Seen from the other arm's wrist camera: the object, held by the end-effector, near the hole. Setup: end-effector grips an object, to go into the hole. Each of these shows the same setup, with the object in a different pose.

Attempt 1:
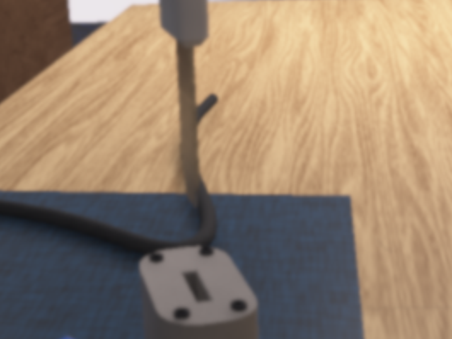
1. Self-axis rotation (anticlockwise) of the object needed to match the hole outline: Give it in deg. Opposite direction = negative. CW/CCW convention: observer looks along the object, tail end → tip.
0
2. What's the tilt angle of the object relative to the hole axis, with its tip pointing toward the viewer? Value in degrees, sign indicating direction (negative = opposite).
0
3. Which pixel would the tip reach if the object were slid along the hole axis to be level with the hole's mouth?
[196, 285]
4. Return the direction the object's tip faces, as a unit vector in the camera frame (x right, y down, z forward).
[0.07, 0.96, 0.26]

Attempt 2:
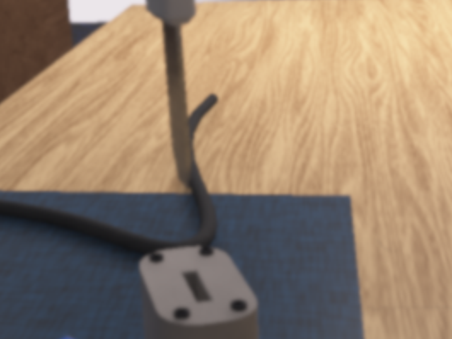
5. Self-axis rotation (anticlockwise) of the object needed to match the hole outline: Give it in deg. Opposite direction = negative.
-2
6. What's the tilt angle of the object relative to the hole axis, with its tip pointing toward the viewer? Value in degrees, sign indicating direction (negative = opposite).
2
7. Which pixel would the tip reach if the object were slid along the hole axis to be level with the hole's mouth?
[188, 282]
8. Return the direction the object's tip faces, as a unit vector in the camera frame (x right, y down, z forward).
[0.09, 0.97, 0.23]

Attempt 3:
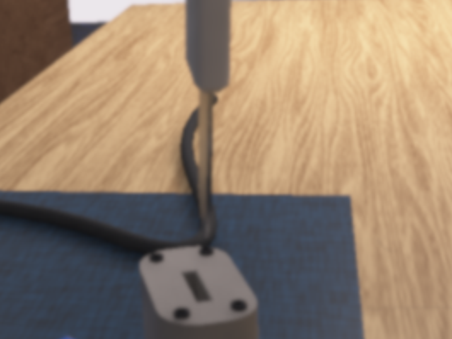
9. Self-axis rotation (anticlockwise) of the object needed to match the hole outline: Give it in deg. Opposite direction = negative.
6
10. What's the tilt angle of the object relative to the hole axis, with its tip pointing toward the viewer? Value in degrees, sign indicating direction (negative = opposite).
-9
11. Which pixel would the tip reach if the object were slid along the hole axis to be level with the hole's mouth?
[207, 285]
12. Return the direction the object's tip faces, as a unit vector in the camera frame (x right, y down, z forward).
[0.03, 0.91, 0.41]

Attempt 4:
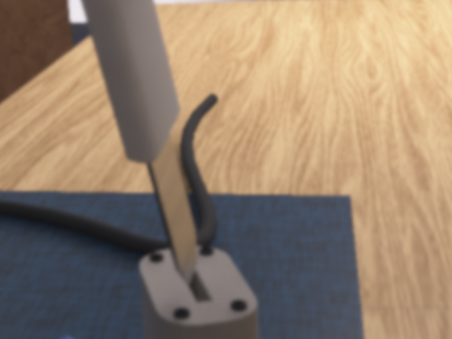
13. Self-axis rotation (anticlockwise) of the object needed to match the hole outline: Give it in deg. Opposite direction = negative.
30
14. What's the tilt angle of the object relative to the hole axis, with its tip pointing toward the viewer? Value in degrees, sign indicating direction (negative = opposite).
-15
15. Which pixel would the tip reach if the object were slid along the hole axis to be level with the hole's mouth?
[192, 291]
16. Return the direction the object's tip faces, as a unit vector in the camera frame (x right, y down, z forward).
[0.24, 0.84, 0.49]

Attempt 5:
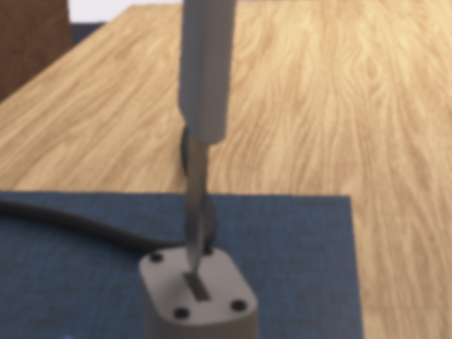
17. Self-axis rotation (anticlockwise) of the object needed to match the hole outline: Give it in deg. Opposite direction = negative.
0
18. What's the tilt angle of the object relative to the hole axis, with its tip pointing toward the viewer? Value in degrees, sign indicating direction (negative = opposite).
-10
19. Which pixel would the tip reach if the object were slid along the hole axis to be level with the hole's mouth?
[191, 273]
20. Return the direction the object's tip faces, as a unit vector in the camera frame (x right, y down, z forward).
[-0.02, 0.90, 0.43]

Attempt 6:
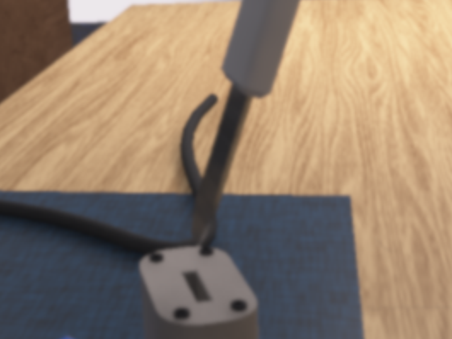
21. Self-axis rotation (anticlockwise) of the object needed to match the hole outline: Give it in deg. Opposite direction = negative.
0
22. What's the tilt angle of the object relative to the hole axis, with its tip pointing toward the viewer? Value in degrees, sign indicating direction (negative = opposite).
4
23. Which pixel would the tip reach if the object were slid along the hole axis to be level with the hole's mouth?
[197, 280]
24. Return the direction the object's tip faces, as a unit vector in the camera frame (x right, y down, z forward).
[-0.26, 0.94, 0.22]

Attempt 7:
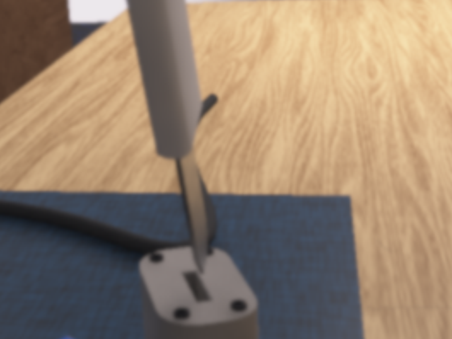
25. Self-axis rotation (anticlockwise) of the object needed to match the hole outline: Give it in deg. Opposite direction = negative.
23
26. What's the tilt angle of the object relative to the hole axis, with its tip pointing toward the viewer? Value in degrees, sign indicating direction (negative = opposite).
-19
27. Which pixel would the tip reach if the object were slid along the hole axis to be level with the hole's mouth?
[205, 286]
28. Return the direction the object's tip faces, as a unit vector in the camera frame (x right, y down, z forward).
[0.18, 0.81, 0.55]

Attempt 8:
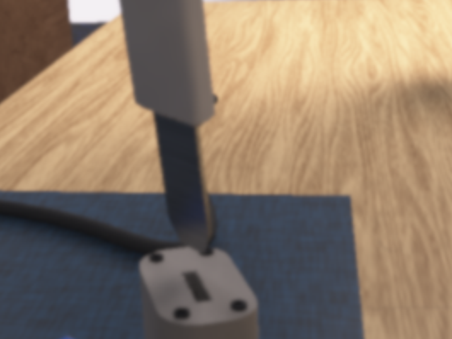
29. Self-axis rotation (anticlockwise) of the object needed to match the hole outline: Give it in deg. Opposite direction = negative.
-35
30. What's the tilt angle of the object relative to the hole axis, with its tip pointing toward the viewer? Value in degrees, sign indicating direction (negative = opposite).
-13
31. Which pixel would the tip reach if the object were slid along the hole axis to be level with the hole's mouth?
[193, 267]
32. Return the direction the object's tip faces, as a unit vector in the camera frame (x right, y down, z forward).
[0.14, 0.87, 0.47]
